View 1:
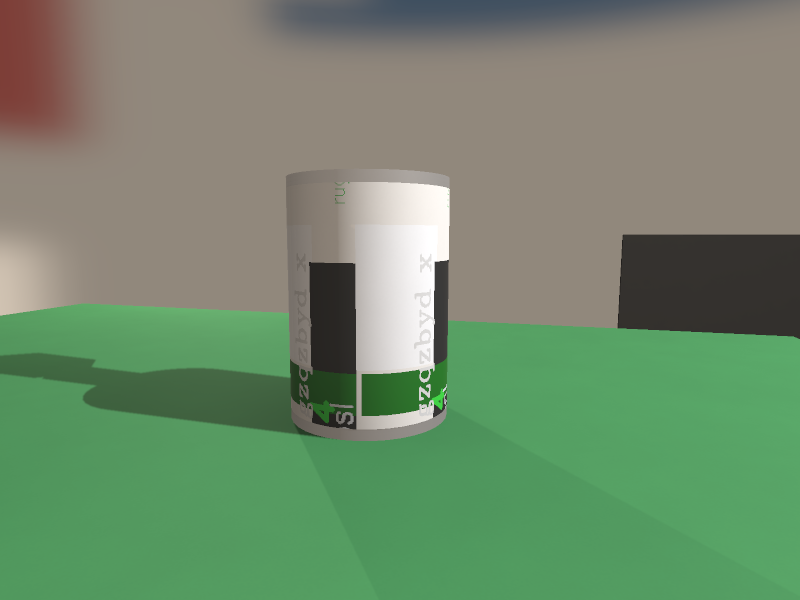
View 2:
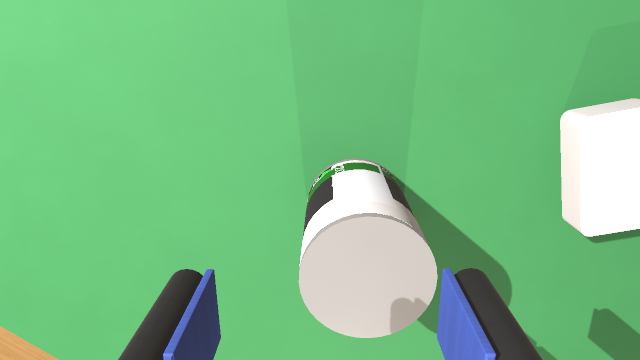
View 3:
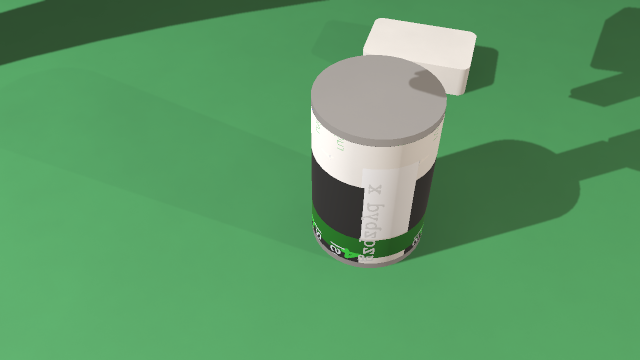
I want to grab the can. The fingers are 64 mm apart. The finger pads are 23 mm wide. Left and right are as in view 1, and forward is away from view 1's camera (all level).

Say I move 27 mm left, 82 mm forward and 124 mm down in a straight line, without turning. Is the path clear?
No.
